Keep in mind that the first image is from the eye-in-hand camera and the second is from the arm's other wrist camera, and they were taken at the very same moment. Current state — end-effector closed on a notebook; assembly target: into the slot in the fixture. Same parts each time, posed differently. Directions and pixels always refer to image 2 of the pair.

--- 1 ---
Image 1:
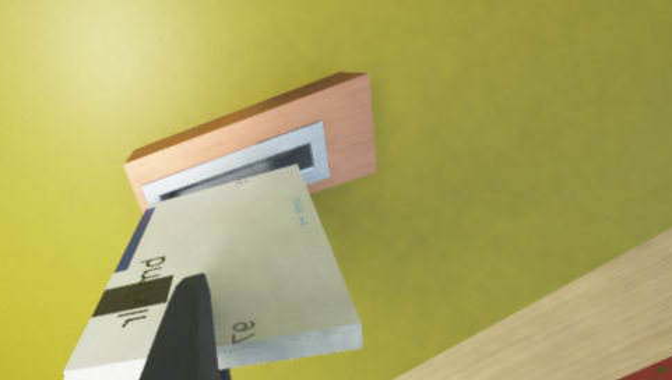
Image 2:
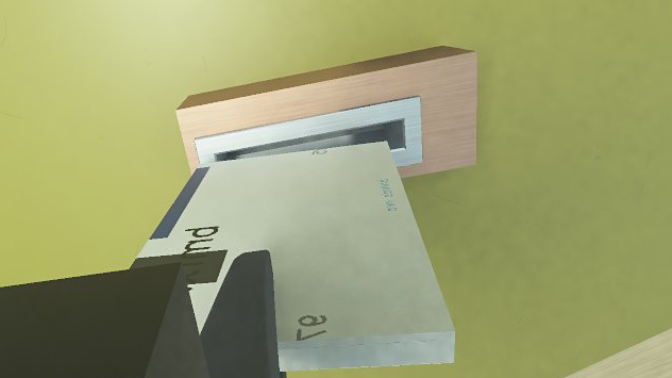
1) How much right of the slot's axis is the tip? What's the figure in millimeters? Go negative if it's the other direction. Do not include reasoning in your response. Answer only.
-8.2
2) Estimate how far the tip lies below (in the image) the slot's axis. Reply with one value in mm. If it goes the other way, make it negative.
0.4
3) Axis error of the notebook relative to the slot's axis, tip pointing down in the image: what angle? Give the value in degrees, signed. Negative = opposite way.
-3
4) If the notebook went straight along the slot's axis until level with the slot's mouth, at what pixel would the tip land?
[290, 152]
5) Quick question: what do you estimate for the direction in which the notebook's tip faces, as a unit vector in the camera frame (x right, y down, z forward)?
[0.11, -0.52, 0.85]
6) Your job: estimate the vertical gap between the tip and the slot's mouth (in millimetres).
14.0 mm

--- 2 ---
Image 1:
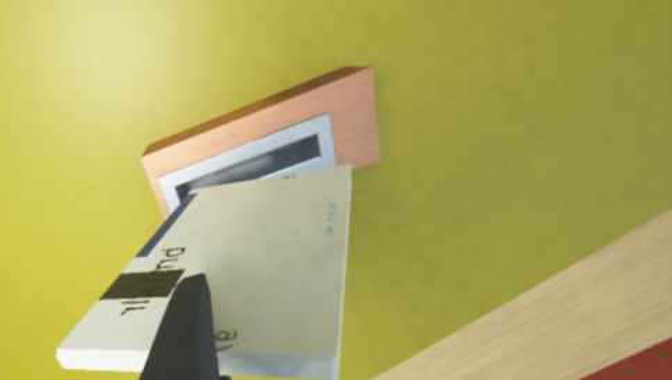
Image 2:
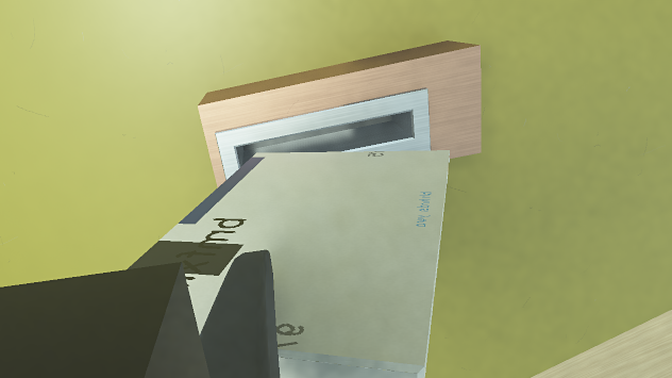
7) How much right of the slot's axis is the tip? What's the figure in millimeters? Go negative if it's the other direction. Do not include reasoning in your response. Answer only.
5.6
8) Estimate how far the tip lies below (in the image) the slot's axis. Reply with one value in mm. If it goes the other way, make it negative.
-0.7
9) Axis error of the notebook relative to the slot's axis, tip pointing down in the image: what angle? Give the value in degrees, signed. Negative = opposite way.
-4
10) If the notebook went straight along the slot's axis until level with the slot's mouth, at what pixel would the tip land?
[336, 140]
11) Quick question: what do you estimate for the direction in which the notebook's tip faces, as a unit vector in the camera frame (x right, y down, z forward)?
[0.32, -0.51, 0.80]
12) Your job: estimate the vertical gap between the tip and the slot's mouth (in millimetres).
34.7 mm

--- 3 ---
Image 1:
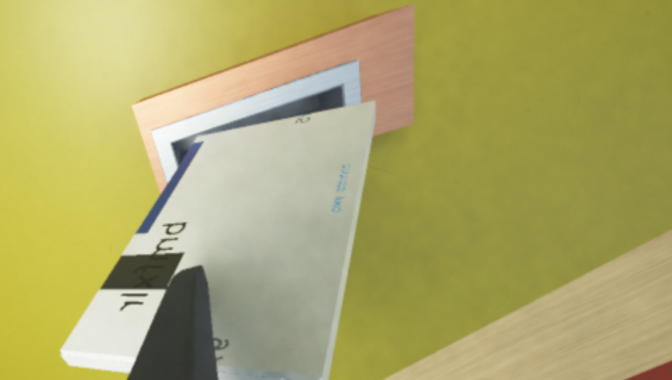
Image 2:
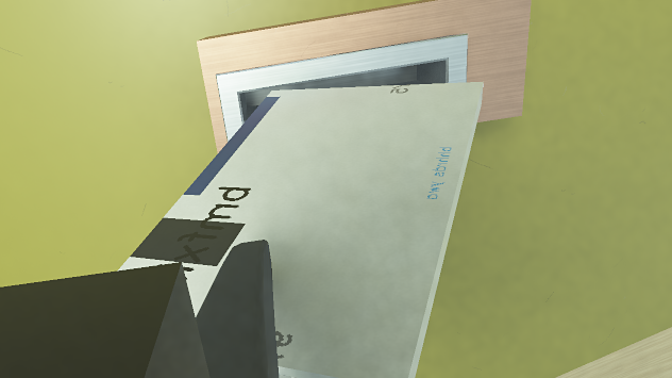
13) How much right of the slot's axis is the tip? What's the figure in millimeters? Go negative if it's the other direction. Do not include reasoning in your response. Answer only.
7.5
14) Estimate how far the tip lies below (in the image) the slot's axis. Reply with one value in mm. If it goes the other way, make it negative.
-1.2
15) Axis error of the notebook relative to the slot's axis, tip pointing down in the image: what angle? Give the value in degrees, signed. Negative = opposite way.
-17
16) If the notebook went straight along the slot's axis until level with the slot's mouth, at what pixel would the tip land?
[362, 89]
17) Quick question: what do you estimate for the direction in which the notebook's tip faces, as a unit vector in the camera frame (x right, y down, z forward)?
[0.37, -0.67, 0.64]
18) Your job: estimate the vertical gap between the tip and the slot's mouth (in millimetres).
15.9 mm

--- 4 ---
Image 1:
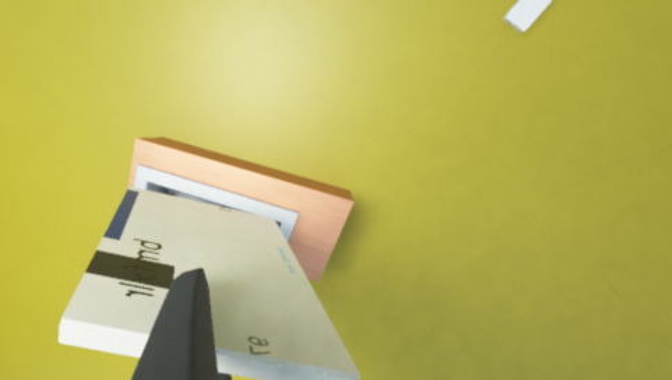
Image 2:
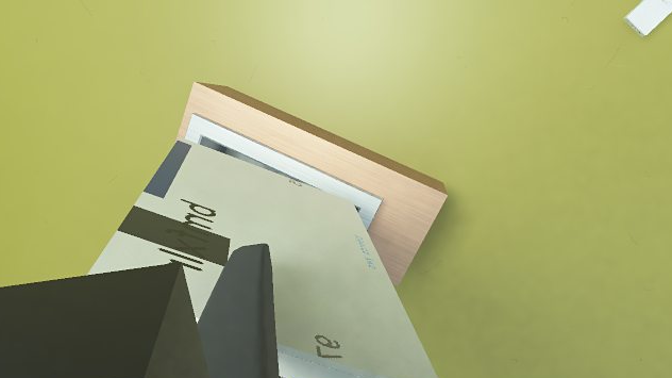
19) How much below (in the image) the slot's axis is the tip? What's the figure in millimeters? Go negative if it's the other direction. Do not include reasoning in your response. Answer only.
-3.7
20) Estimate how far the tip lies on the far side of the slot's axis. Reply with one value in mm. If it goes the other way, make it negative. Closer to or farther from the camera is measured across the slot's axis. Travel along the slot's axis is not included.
-4.5
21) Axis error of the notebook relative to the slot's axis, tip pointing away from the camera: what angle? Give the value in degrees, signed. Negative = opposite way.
11
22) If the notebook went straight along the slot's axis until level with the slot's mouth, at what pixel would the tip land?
[279, 171]
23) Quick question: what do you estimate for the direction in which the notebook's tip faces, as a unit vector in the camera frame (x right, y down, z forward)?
[0.00, -0.47, 0.88]
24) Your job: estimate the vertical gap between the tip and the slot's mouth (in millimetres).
23.2 mm
